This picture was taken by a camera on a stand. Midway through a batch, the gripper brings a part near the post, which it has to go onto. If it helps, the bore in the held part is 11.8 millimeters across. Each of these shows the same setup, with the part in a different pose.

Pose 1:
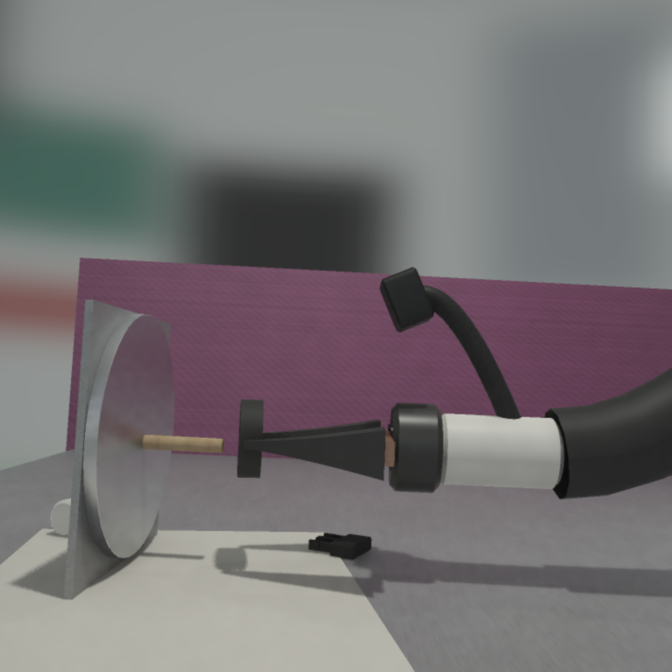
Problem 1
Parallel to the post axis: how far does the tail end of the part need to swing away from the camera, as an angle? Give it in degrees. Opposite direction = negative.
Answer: -9

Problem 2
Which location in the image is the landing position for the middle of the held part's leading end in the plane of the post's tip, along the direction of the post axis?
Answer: [223, 437]

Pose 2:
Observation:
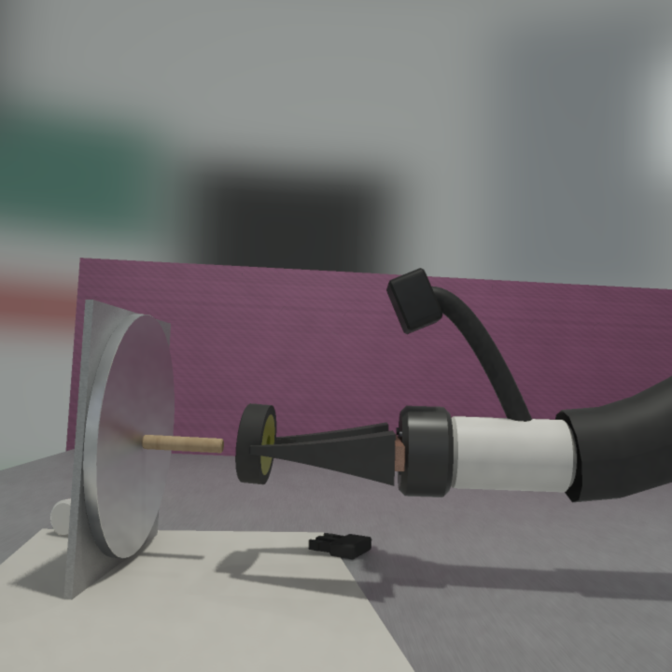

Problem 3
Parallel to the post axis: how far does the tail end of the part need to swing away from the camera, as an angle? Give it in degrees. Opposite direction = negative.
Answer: 4

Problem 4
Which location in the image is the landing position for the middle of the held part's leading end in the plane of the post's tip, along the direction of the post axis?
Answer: [221, 441]

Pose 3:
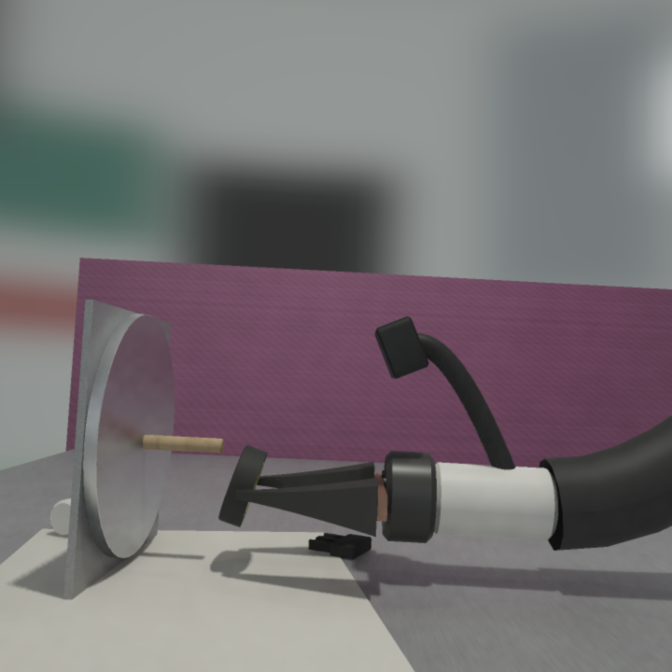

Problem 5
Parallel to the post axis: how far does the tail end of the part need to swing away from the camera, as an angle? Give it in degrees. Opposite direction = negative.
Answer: -6

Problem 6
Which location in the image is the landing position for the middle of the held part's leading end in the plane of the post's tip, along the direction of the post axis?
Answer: [220, 481]

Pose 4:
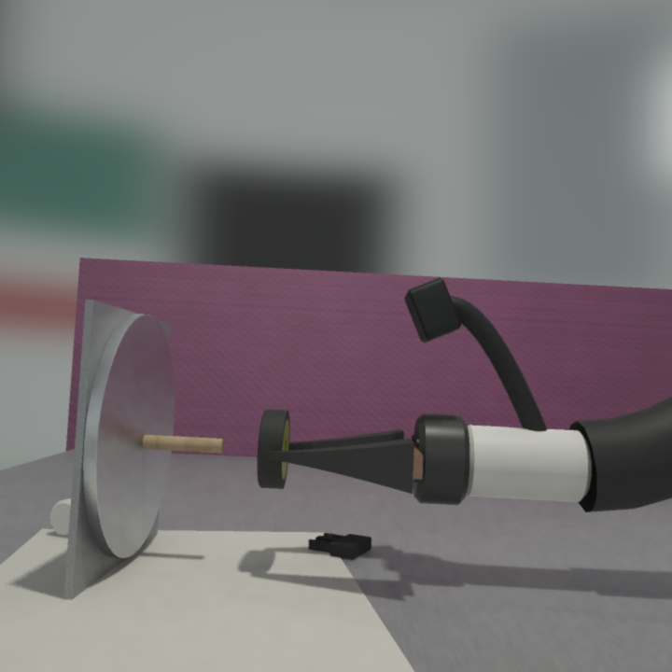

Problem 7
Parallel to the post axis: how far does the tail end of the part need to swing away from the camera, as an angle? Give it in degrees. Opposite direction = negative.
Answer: 0

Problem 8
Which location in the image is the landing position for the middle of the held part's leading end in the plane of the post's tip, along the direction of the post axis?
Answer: [222, 445]

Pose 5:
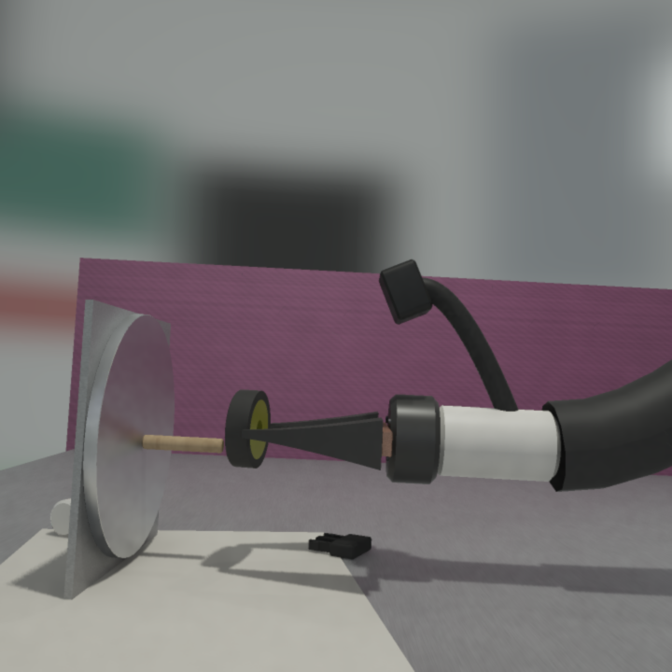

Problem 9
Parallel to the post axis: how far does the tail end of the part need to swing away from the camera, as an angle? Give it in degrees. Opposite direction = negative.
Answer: 9

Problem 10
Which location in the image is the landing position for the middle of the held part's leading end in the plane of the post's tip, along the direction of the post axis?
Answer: [225, 427]

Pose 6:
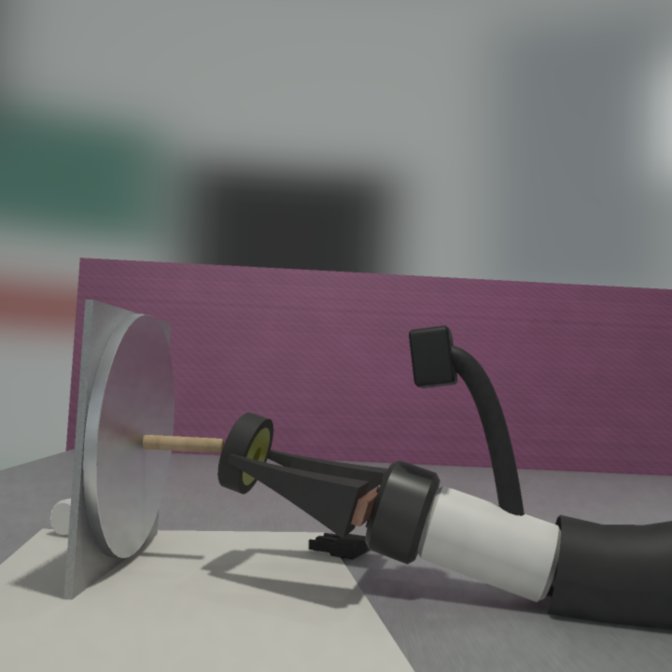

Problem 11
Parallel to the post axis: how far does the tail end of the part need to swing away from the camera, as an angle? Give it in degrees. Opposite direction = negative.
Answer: 10

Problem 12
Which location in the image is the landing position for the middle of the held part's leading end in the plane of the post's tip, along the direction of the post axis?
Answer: [222, 448]

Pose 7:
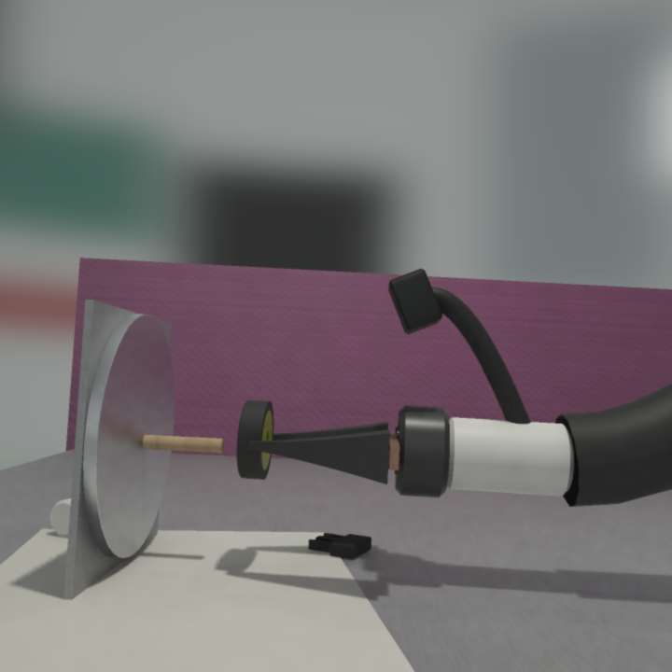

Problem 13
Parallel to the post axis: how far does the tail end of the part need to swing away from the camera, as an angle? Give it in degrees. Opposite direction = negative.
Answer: 2

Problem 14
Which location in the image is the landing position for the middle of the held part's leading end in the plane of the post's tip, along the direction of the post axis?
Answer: [223, 437]

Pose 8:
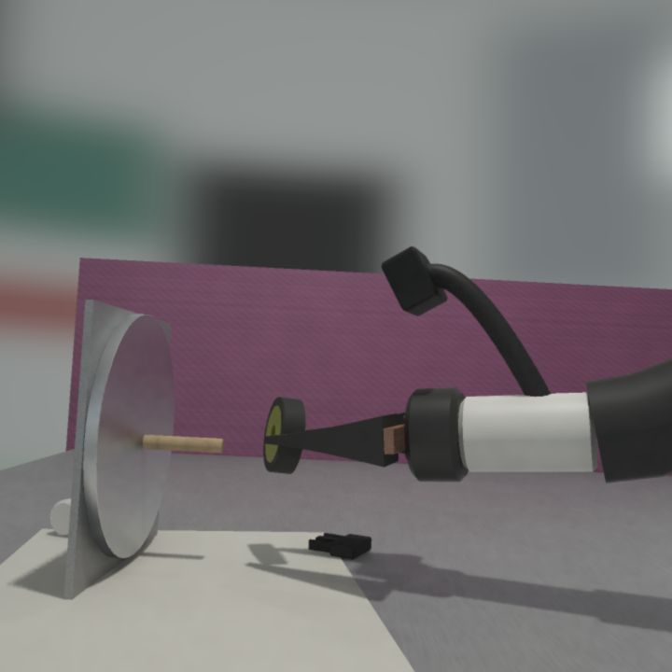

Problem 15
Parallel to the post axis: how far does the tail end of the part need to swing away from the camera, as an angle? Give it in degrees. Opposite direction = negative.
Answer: -21

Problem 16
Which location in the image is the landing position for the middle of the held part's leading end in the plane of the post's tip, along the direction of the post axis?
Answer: [227, 431]
